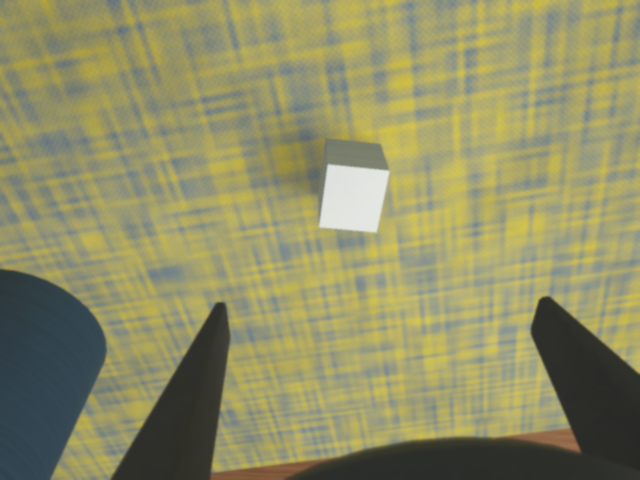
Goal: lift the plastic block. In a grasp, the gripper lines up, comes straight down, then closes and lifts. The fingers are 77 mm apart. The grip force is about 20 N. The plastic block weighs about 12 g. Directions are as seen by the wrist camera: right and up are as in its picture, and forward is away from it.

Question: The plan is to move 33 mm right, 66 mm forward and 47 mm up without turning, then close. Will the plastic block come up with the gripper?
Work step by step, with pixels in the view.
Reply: Open fingertips: [345, 169] and [546, 166]
Their height above the table: 8 mm
Way in: a finger hits the plastic block at [348, 175].
Answer: No.
